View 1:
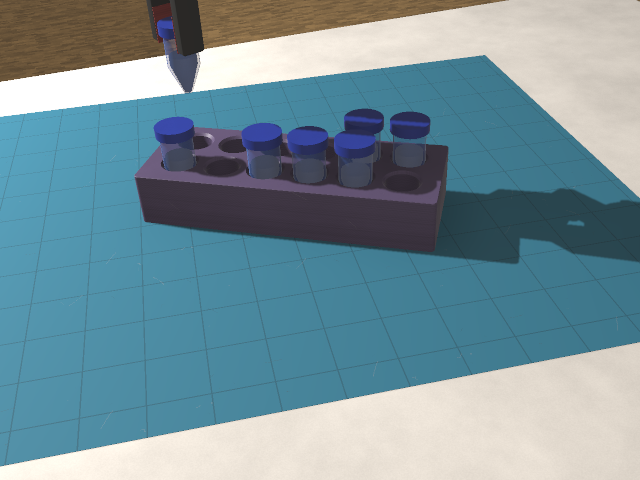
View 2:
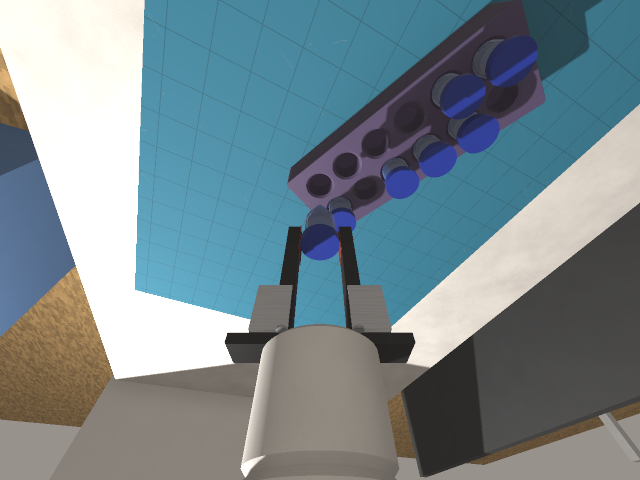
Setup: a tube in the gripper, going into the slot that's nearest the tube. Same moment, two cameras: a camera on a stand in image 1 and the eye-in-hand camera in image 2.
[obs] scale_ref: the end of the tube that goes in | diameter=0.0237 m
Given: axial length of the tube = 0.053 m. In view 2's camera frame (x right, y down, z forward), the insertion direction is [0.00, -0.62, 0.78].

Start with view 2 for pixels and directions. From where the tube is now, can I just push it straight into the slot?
Yes. It's lined up and straight, so guide it straight in.
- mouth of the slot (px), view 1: (196, 141)
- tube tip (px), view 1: (188, 92)
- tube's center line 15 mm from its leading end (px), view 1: (185, 73)
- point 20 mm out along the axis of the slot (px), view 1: (192, 117)
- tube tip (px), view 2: (320, 207)
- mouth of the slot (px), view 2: (320, 185)
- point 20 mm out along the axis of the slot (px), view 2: (320, 195)
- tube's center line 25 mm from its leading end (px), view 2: (320, 223)
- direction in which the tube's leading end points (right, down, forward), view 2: [0.00, -0.62, 0.78]
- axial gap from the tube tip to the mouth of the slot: 40.6 mm
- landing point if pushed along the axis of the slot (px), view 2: (320, 185)
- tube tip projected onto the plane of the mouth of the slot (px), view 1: (196, 140)
